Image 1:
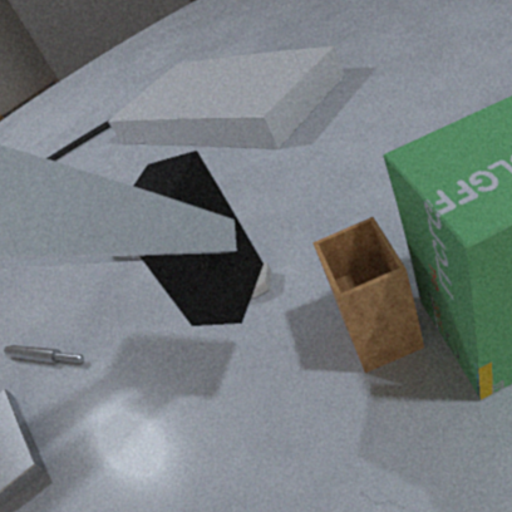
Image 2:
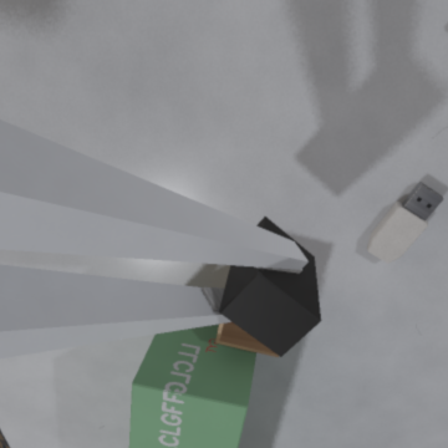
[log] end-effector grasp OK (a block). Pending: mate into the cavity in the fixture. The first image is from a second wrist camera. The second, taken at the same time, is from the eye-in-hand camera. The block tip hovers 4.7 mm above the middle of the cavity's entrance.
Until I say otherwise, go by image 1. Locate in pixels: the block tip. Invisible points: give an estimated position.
[229, 295]

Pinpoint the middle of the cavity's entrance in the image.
[356, 255]

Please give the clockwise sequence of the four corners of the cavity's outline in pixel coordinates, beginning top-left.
[318, 243], [370, 220], [399, 267], [340, 293]

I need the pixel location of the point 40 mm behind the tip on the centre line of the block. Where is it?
[165, 198]

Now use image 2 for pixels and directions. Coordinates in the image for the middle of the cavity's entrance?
[252, 330]

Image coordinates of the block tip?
[274, 252]

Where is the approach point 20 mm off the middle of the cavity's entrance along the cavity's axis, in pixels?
[246, 360]

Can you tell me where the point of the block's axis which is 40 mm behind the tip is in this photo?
[270, 307]

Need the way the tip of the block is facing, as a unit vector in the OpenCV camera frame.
[0.05, -0.50, 0.86]

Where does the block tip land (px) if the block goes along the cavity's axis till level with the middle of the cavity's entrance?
[275, 247]

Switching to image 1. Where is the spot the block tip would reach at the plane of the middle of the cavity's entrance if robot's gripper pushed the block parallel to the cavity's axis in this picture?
[235, 305]

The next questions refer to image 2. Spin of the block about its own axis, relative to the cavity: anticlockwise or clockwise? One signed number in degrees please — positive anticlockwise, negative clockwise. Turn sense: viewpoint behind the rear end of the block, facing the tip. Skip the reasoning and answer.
-27.5

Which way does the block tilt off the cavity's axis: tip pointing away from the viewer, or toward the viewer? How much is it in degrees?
Away, 2.6°

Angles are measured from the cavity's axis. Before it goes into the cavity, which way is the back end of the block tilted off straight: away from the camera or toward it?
The back end is tilted 2.6° toward the camera.

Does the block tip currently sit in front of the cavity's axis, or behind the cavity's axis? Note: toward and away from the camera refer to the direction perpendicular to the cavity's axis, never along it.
In front

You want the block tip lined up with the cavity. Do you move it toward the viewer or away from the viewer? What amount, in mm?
Away, 41.6 mm

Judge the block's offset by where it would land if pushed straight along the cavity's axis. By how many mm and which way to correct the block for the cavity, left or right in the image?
3.5 mm left

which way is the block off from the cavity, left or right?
right

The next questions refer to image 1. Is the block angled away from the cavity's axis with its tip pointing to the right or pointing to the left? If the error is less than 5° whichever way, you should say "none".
none

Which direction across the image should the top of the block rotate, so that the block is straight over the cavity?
Right

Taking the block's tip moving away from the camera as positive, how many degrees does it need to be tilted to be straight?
1.9°

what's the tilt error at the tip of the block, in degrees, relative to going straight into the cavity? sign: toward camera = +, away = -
+1.9°
